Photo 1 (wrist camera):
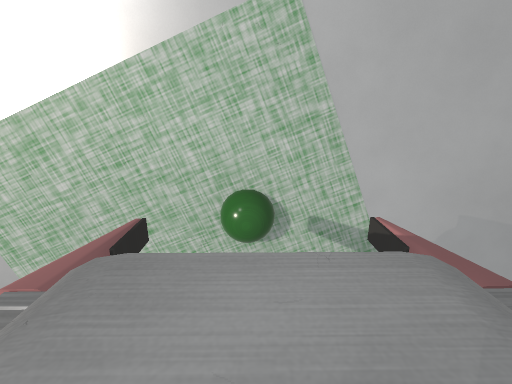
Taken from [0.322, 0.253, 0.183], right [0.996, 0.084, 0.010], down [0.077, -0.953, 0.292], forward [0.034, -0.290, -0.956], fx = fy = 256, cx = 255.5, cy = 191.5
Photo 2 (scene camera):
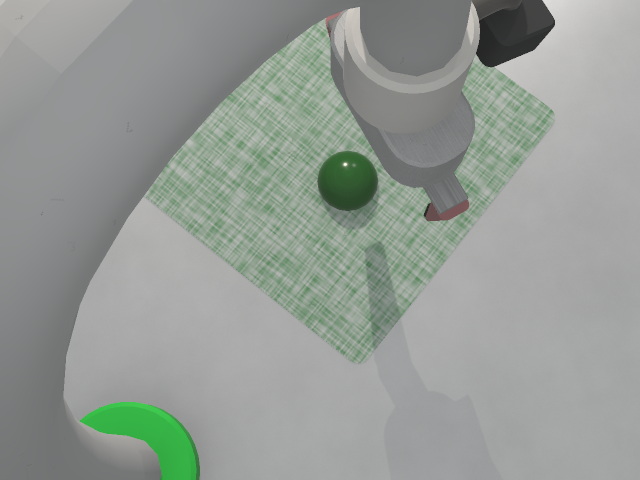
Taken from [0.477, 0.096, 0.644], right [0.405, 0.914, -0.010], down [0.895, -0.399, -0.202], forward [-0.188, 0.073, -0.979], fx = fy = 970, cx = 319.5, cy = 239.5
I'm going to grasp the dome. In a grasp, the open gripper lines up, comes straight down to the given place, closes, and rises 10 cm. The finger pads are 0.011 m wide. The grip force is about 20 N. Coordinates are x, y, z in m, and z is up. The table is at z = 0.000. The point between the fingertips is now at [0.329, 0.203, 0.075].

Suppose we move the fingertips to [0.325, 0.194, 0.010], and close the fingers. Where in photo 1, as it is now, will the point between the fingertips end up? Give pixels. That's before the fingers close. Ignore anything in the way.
[250, 200]

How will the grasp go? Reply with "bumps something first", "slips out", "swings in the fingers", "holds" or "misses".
slips out
